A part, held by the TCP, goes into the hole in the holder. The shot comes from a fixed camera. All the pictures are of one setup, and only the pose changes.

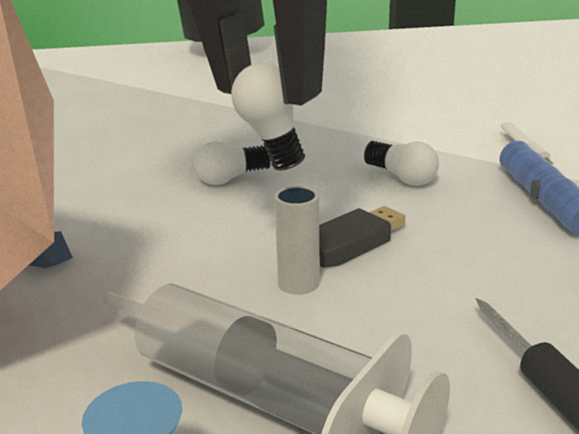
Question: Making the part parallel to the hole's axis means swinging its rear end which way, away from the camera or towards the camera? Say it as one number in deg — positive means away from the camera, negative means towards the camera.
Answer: 0.1

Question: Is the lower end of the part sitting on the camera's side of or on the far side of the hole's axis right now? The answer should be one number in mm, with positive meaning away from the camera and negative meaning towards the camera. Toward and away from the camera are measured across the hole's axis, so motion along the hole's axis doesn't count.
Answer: 4.0

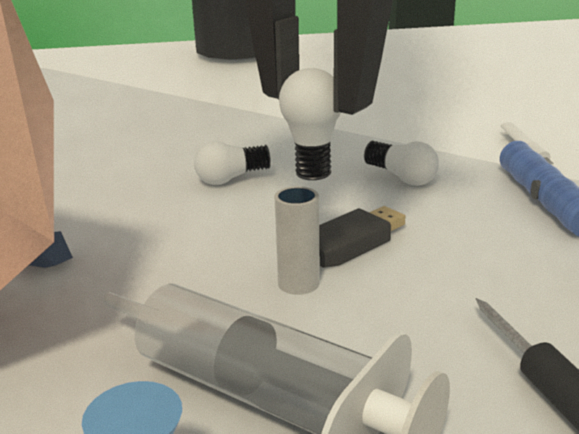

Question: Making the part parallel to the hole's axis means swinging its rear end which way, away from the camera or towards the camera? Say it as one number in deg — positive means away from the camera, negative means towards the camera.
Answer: -0.8

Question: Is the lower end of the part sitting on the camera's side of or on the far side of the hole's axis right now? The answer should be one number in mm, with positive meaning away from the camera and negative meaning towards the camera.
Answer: -2.6
